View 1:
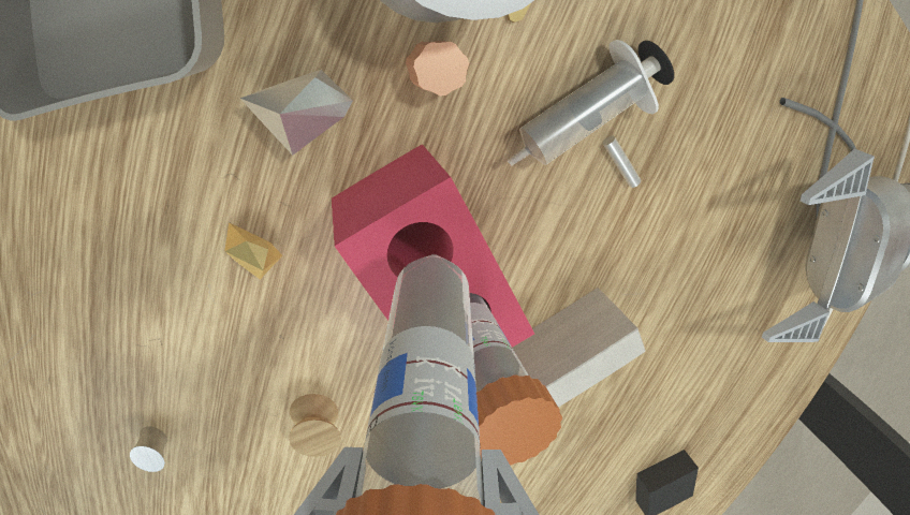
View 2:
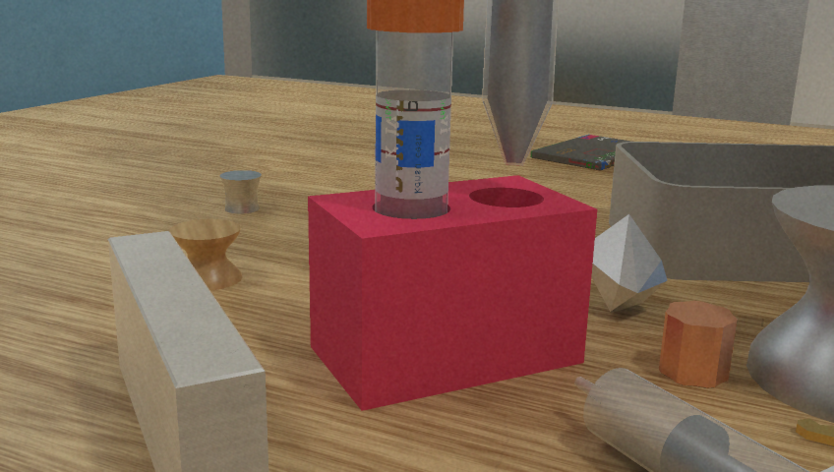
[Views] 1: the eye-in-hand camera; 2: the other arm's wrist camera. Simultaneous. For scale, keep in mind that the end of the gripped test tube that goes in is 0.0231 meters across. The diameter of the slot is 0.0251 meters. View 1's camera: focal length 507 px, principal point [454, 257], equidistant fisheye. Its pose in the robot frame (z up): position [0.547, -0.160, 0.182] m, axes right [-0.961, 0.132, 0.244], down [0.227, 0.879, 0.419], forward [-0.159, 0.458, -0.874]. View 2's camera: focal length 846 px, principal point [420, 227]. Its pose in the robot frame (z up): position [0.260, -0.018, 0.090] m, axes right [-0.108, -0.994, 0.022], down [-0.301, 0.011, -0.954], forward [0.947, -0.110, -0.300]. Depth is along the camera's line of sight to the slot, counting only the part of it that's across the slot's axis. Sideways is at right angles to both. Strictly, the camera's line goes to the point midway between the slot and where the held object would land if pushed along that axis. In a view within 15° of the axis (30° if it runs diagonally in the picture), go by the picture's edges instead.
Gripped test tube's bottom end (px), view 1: [434, 262]
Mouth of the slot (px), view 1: [420, 253]
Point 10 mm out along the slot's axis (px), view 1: [425, 265]
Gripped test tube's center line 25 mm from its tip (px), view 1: [431, 297]
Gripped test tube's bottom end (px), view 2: [514, 165]
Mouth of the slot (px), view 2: [506, 197]
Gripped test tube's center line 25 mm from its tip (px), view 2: [518, 88]
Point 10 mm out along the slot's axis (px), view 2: [508, 168]
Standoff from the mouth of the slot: 11.6 mm
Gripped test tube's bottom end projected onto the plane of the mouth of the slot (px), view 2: [512, 199]
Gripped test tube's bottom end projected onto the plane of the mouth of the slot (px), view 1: [427, 248]
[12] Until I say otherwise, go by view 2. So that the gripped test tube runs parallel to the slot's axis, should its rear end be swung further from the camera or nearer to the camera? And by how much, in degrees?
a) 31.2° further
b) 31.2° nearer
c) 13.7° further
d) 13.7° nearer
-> d
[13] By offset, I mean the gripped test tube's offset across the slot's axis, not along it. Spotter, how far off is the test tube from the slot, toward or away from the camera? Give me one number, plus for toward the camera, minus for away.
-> +2.5 mm
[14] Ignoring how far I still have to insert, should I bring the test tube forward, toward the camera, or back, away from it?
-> I should bring it back.
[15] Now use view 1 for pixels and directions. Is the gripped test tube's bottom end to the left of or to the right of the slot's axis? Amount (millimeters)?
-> Right, 3.1 mm
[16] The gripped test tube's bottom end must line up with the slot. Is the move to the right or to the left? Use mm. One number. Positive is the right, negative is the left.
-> -3.1
